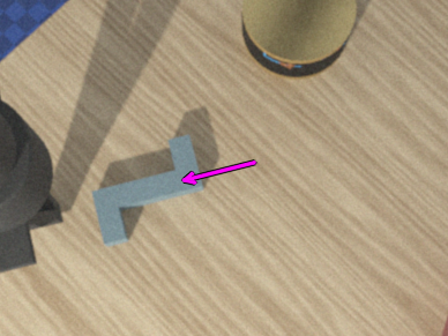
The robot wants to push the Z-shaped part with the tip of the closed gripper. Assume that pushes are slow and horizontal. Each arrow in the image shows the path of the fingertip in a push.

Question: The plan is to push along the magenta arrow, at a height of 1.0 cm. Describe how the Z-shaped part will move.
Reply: It slides along with almost no turn.

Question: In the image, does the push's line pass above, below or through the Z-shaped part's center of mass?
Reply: Through it

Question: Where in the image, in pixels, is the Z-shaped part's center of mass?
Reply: (148, 190)

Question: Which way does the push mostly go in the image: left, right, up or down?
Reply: left
